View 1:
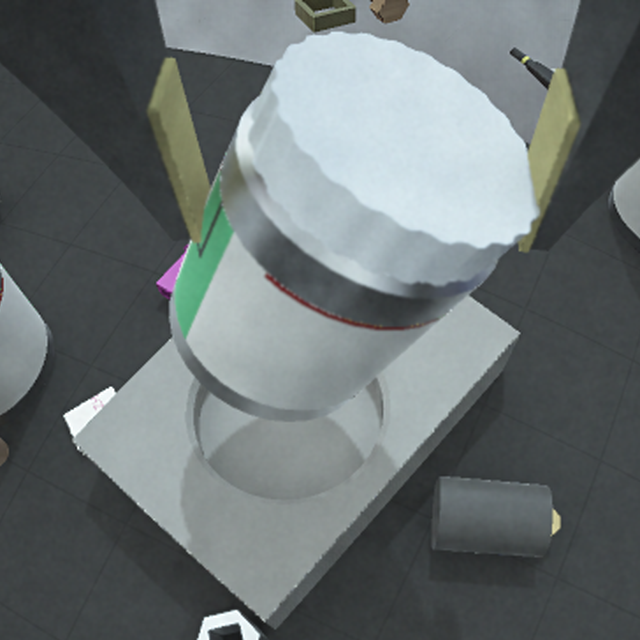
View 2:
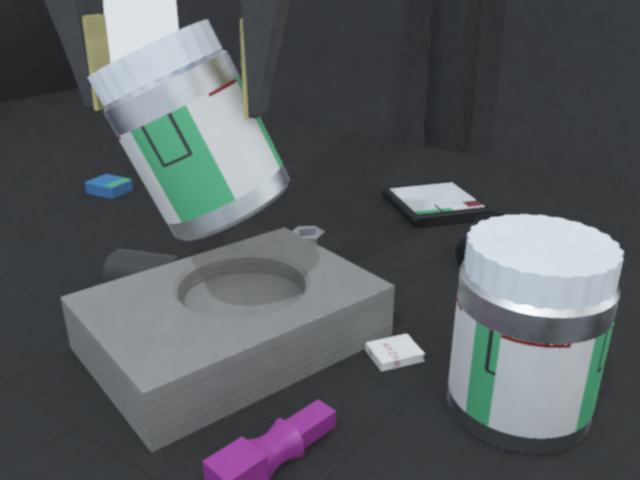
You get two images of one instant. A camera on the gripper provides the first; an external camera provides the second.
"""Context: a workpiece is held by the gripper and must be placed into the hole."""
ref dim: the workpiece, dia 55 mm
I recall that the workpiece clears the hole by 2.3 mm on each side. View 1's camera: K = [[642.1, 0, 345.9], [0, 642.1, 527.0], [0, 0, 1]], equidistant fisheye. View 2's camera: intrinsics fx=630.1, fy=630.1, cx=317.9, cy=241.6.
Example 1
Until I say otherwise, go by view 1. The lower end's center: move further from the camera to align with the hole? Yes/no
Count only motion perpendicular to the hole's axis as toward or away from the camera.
no
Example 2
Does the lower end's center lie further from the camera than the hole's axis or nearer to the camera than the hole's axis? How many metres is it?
0.0050 m further
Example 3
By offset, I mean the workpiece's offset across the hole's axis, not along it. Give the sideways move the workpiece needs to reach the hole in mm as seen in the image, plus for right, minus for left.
-1.0 mm
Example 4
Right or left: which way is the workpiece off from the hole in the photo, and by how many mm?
Right, 1.0 mm
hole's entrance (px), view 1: (286, 405)
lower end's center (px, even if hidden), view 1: (273, 325)
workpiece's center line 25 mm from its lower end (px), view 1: (310, 272)
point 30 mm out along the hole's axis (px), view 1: (276, 358)
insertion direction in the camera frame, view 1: [0.00, 0.24, 0.97]
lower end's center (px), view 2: (234, 209)
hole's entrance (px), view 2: (242, 282)
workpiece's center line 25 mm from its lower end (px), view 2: (206, 157)
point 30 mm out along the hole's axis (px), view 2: (238, 222)
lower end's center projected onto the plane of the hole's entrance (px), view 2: (239, 287)
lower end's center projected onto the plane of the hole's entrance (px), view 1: (286, 390)
